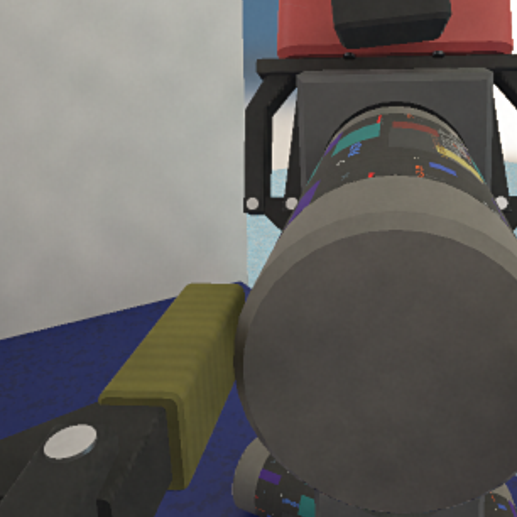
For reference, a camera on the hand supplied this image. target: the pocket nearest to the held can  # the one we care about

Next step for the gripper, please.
It's lined up and straight, so slide it straight in.
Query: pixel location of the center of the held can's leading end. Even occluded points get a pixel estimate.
(395, 181)
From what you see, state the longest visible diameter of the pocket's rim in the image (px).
152 px
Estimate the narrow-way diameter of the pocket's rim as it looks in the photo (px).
146 px
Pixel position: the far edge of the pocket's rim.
(396, 248)
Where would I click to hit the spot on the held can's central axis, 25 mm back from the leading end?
(395, 205)
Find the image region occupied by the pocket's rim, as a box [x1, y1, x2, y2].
[320, 101, 471, 247]
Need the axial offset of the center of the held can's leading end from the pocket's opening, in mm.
5.5 mm
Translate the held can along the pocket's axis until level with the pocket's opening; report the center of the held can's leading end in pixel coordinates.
(395, 176)
